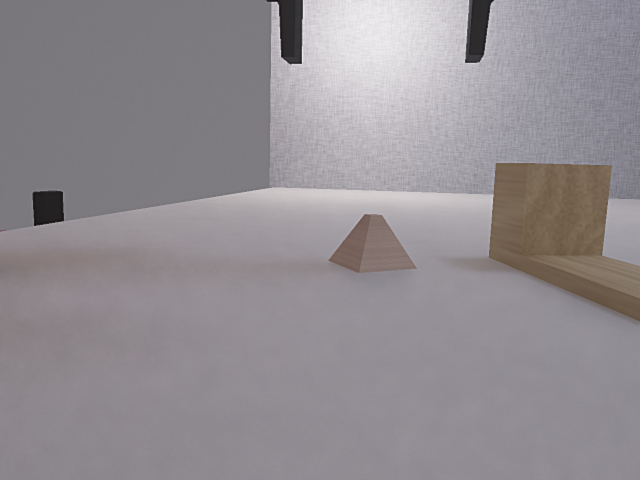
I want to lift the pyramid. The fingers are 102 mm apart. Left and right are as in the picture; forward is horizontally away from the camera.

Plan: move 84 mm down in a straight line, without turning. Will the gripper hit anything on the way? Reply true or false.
false
